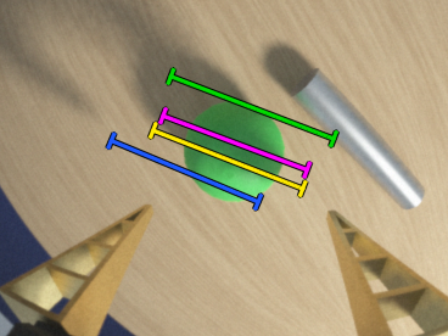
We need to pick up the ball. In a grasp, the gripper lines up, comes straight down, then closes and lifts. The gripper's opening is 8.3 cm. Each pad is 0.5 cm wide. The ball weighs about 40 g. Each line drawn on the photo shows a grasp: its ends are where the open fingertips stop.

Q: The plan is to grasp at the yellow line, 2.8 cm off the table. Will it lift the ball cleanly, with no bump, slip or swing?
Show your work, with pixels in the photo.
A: Open fingertips: (153, 130) and (302, 188)
Way in: clear.
The fingers overlap it by 2.3 cm from their tips.
Width at the pads: 4.9 cm
Once gripped, the pads press on it about 10° from head-on.
Weight: about 40 g
Center of mass: (234, 151), 0.5 cm horizontally from the middle of where it's gripped
The pads can hold that.
Answer: Yes.
